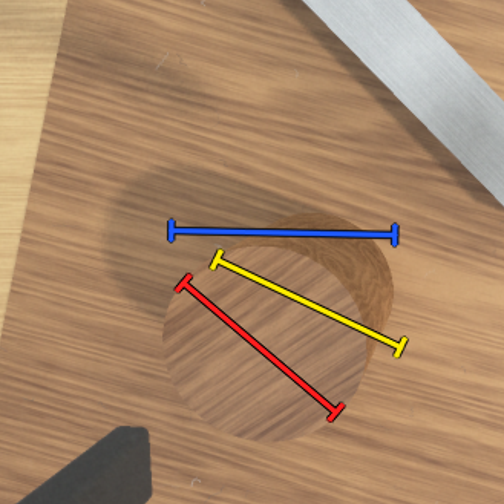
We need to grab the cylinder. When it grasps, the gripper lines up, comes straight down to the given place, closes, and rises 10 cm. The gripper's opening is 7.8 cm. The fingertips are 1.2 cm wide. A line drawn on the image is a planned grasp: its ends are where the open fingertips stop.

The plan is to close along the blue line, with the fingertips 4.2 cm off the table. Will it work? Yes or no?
No
